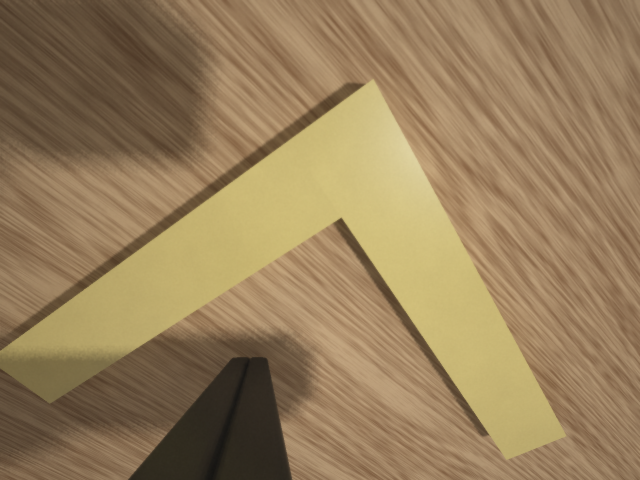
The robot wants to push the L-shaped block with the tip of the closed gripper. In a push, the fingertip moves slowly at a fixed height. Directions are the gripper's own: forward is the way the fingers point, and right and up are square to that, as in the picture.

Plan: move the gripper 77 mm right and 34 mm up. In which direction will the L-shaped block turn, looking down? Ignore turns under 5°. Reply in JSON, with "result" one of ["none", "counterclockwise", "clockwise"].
{"result": "counterclockwise"}

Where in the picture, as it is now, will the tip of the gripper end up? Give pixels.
(493, 280)

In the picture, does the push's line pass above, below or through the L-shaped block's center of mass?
Below it
